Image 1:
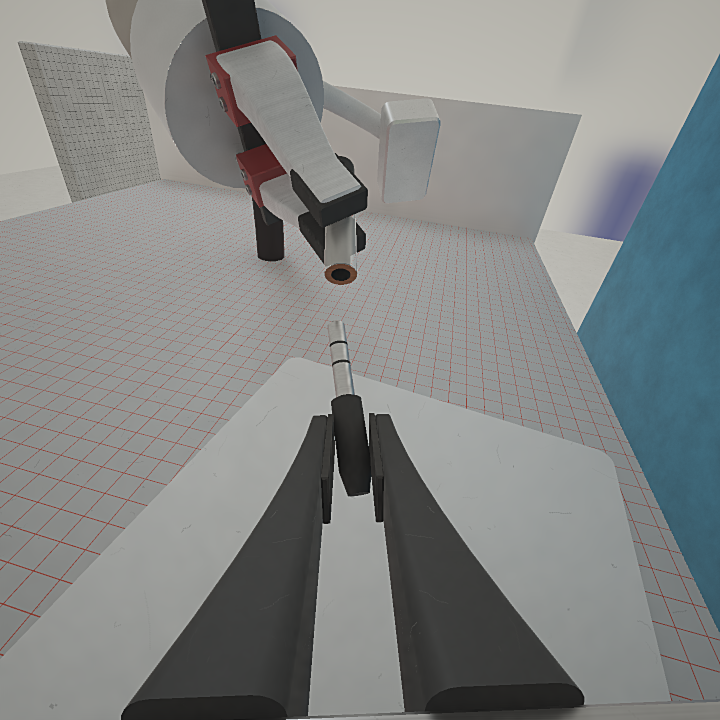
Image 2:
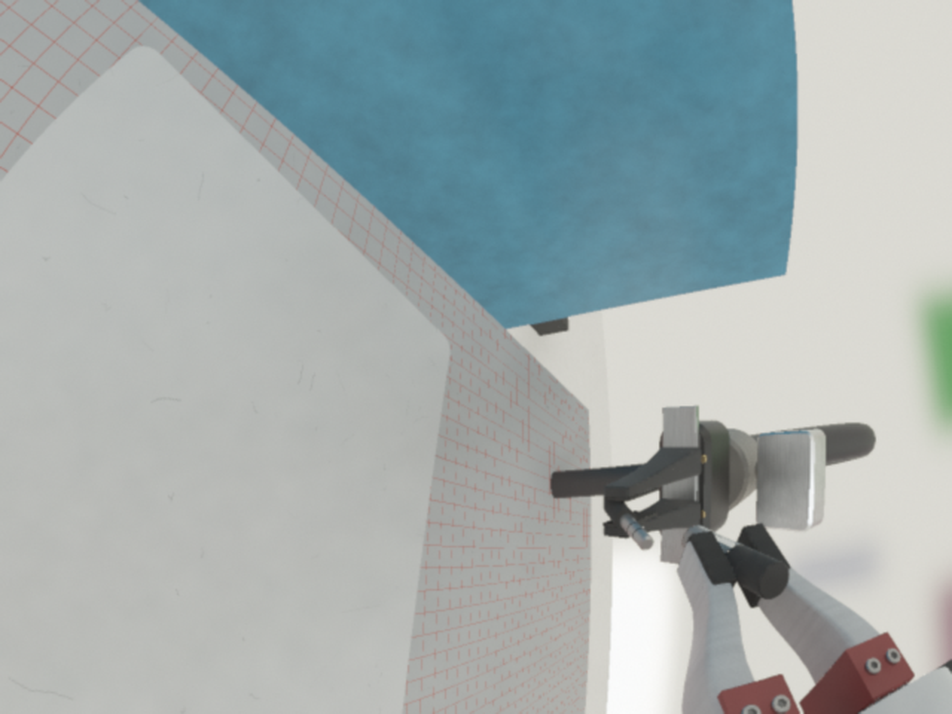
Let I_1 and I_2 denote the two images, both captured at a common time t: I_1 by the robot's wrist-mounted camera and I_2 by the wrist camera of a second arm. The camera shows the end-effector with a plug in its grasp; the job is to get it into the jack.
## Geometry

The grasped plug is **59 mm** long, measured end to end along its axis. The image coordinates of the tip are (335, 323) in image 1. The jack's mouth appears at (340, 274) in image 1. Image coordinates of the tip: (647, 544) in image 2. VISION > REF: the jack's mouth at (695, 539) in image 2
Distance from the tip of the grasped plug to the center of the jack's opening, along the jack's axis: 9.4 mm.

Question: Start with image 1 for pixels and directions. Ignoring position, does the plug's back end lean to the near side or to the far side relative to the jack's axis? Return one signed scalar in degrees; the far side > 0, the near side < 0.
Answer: -1

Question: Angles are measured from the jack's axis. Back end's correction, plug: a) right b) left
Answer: b

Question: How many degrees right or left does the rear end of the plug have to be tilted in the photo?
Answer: 7° left.

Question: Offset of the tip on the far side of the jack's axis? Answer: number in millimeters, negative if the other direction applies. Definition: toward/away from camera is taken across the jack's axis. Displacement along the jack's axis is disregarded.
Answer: +16.0

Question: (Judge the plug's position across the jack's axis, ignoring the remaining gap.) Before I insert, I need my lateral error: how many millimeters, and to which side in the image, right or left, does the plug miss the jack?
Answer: 1.8 mm, left

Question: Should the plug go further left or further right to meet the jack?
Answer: right
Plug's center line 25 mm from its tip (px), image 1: (344, 386)
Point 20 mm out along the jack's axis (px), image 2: (674, 528)
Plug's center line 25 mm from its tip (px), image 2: (628, 523)
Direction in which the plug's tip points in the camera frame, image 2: [-0.03, -0.02, -1.00]
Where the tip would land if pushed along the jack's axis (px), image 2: (656, 550)
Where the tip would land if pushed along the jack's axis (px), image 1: (335, 302)
